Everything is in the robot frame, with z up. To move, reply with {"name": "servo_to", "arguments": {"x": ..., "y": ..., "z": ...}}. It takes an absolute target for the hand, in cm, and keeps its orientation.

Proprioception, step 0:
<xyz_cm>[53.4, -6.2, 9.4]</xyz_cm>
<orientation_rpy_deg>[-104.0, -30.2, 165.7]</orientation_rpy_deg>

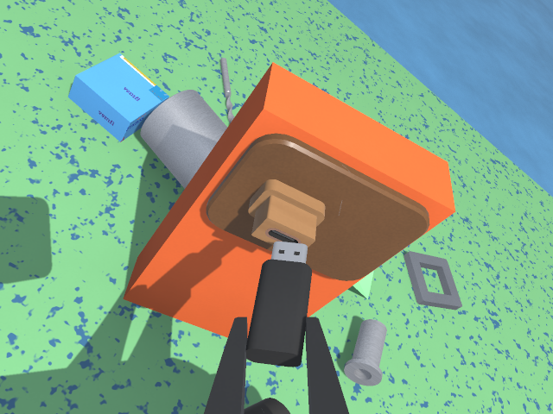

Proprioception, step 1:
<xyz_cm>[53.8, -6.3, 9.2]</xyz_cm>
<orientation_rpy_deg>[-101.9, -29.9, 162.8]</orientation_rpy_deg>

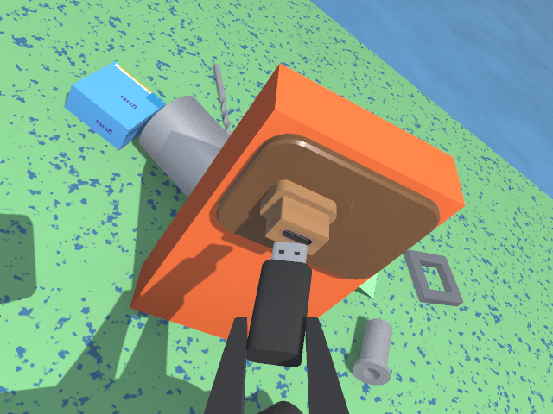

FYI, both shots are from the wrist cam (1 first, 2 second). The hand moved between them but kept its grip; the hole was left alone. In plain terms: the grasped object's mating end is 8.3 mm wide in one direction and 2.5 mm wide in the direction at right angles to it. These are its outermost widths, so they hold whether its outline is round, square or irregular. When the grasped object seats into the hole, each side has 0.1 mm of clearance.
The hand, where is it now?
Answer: [53.8, -6.3, 9.2]
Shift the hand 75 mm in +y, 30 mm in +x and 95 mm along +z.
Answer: {"name": "servo_to", "arguments": {"x": 56.8, "y": 1.2, "z": 18.7}}
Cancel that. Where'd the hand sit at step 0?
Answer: [53.4, -6.2, 9.4]
